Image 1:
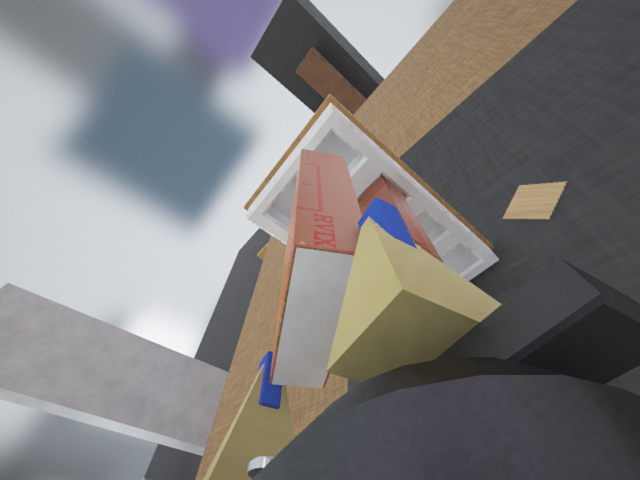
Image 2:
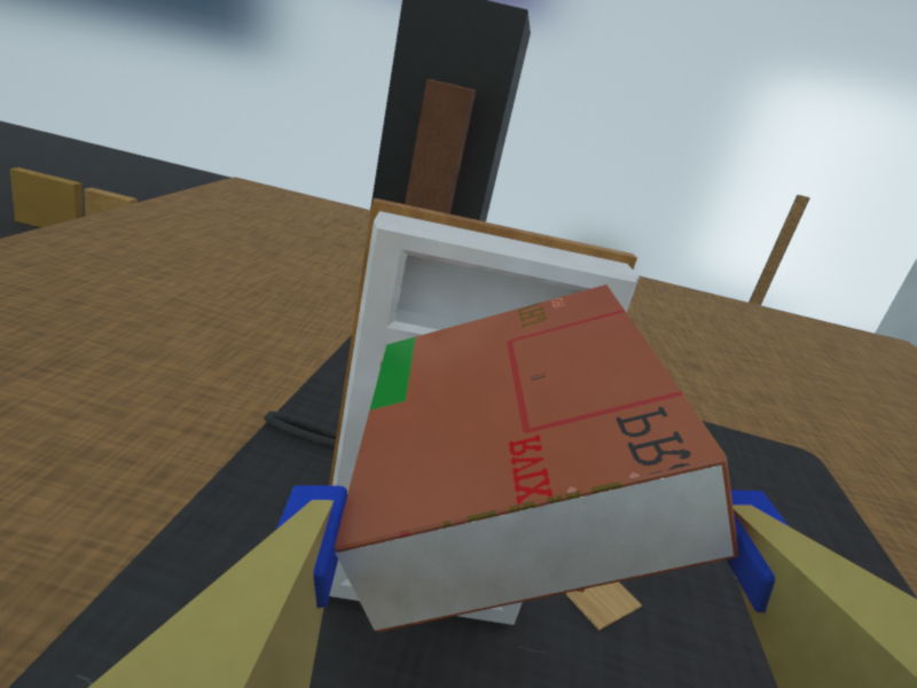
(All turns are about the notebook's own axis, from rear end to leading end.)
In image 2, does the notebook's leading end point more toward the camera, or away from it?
Away
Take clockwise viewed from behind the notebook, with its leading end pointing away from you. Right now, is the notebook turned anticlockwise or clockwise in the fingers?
Anticlockwise
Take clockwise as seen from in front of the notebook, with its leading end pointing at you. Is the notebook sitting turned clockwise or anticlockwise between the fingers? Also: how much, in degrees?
Clockwise, 17°
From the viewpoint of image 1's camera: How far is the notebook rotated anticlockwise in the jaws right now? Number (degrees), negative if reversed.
17
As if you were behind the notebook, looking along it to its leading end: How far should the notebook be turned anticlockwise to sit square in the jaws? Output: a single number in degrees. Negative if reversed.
-17
